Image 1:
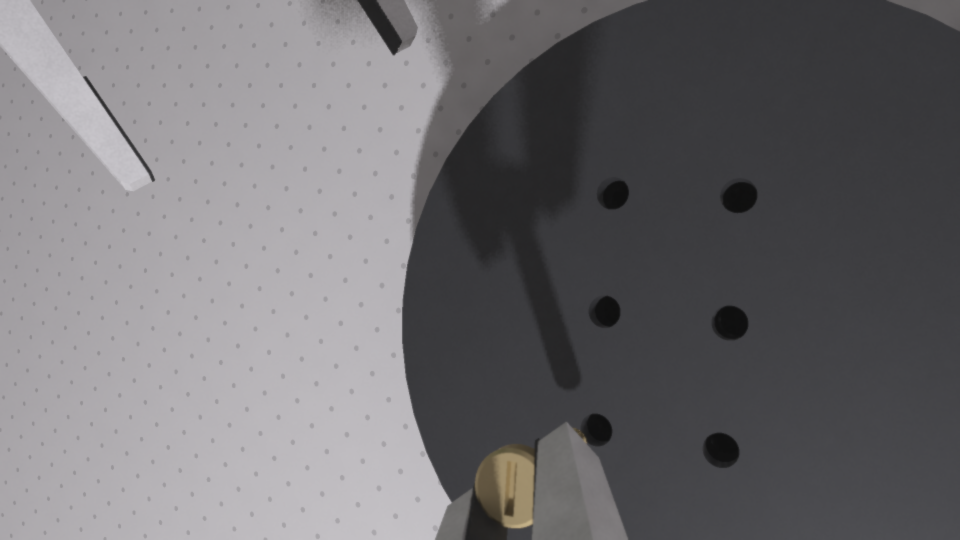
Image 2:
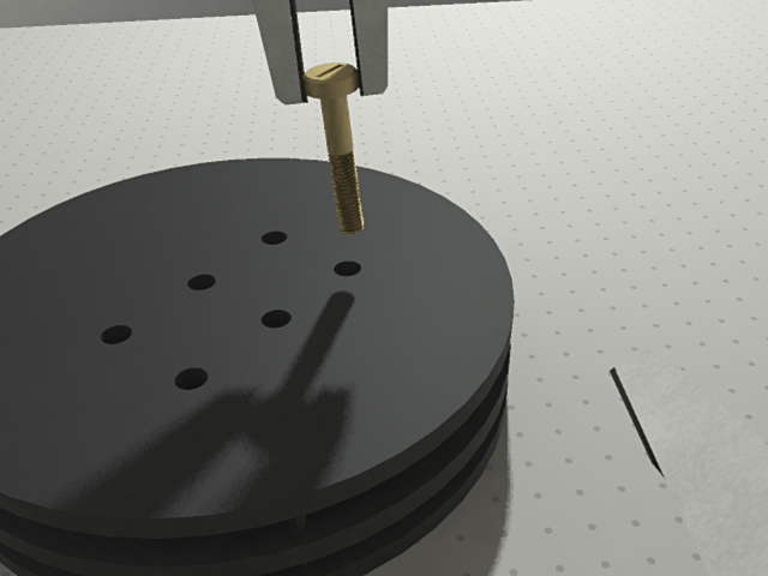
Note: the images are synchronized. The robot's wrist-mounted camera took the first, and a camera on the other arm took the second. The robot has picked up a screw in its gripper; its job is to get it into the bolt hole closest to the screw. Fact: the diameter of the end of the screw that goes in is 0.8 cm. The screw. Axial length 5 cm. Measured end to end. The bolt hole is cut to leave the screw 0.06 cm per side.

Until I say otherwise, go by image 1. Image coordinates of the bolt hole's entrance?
(596, 429)
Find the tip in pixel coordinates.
(572, 442)
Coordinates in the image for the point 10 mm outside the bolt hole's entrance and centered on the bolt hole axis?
(586, 436)
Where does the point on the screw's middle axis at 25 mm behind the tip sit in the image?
(546, 461)
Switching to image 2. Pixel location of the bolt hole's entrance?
(347, 268)
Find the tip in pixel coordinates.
(351, 228)
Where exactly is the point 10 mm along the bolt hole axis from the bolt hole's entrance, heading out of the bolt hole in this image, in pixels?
(345, 242)
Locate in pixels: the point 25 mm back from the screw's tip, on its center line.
(341, 154)
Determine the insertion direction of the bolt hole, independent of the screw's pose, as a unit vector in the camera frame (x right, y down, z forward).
[0.03, 0.82, 0.57]
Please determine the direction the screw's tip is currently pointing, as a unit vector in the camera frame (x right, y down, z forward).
[0.10, 0.82, 0.56]
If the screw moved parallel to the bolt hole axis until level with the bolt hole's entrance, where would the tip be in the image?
(354, 269)
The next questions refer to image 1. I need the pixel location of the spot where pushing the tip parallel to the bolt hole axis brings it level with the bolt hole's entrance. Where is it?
(588, 431)
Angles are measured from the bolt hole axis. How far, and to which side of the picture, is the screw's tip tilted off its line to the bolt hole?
4° to the left
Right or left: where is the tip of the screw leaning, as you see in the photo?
left
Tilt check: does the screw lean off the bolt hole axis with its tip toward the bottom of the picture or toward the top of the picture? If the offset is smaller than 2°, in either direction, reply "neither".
neither
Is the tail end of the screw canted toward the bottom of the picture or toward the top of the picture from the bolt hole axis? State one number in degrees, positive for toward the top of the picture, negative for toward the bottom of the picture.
1
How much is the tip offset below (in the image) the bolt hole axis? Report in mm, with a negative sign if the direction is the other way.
0.5
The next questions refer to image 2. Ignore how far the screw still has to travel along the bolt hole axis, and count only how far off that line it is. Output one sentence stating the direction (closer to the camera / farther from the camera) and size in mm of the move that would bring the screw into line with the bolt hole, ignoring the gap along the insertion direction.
Move it 0.9 mm farther from the camera.
